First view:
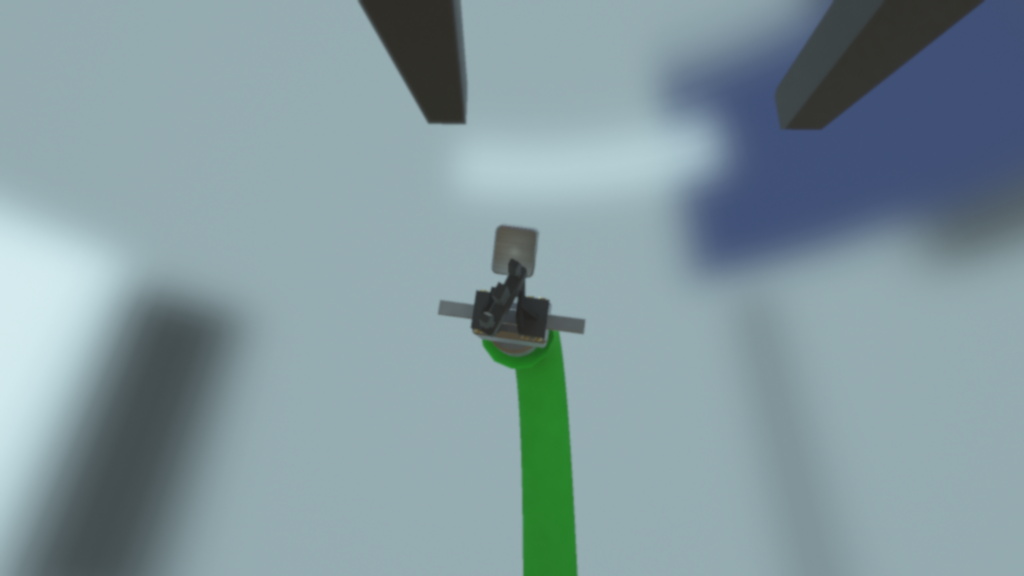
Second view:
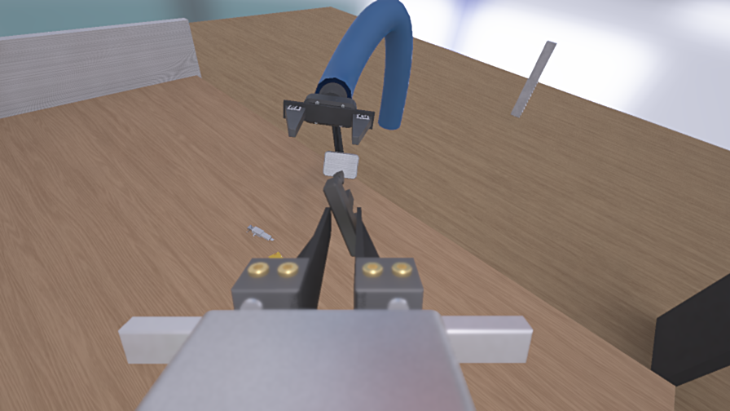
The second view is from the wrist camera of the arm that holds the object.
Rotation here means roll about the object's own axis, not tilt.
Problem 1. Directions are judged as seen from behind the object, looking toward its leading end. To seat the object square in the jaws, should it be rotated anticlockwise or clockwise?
clockwise

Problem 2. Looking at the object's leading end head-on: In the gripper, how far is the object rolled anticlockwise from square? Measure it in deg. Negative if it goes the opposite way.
-20

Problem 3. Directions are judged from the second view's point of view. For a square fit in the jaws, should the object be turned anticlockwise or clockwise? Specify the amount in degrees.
clockwise, 20°

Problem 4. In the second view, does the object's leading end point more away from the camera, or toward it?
away

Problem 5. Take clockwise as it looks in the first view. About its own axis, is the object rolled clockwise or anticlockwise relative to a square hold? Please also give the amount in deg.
clockwise, 20°
